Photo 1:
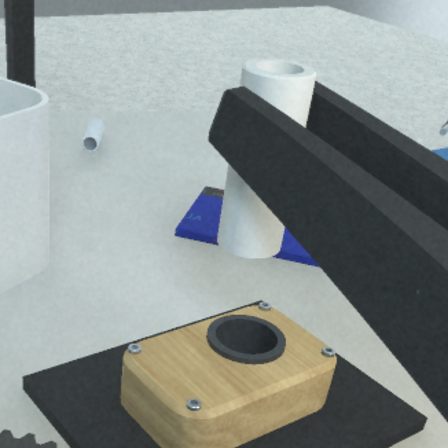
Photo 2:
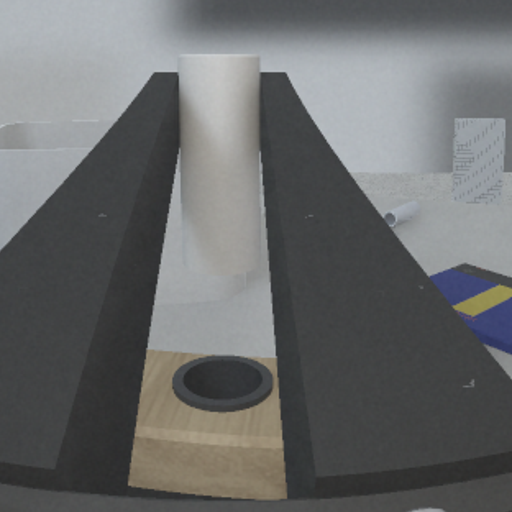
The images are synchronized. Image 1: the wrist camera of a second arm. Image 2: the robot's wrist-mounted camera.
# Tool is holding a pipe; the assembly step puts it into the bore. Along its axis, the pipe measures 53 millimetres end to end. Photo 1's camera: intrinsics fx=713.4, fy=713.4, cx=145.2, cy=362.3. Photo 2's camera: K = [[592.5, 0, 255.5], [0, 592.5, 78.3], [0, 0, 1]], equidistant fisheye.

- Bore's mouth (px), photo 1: (246, 335)
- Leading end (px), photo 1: (248, 243)
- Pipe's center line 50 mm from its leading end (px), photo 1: (277, 79)
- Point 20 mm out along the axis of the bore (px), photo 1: (256, 284)
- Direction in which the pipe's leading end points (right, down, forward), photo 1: [-0.07, 0.80, 0.59]
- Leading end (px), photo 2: (221, 261)
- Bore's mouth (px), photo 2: (222, 378)
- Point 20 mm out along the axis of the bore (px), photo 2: (221, 313)
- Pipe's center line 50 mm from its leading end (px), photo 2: (219, 67)
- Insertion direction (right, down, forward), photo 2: [0.00, 1.00, 0.04]
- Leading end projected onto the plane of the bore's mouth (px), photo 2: (224, 367)
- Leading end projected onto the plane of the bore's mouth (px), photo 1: (233, 327)
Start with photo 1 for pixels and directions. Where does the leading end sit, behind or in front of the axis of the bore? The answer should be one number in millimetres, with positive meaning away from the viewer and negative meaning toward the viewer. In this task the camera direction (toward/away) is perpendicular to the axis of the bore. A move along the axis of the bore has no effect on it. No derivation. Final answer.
3.9
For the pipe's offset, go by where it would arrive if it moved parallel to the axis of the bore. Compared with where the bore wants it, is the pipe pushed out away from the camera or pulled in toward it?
Pushed out
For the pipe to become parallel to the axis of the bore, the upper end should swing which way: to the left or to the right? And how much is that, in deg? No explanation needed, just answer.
Right, 0.1°
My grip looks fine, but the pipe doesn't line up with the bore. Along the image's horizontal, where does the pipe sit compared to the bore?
To the left of it.
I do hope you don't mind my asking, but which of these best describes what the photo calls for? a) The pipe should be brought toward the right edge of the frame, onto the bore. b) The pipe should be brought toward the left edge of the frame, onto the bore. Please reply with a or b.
a
